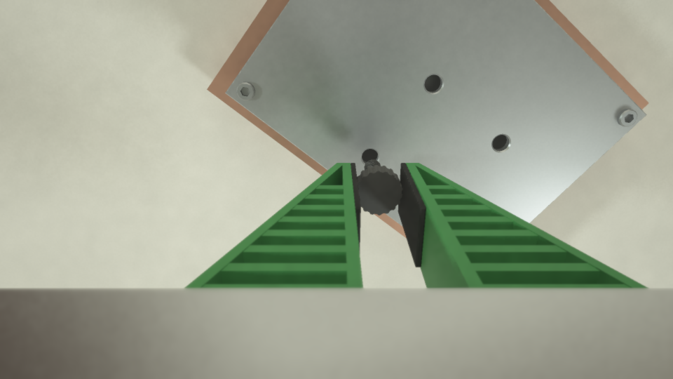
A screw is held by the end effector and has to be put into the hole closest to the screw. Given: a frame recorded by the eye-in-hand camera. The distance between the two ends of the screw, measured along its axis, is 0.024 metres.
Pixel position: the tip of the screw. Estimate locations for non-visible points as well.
(372, 167)
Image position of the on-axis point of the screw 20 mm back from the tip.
(377, 188)
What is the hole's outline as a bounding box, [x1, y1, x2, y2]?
[361, 149, 378, 165]
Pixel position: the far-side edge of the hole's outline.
(371, 164)
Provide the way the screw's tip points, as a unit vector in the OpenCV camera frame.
[0.00, -0.38, 0.93]
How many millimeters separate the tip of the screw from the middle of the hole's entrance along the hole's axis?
11 mm
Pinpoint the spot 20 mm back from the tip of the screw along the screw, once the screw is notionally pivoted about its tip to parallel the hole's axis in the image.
(377, 188)
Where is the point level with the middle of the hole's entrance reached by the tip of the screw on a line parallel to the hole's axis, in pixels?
(370, 157)
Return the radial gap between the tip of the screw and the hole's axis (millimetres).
0 mm
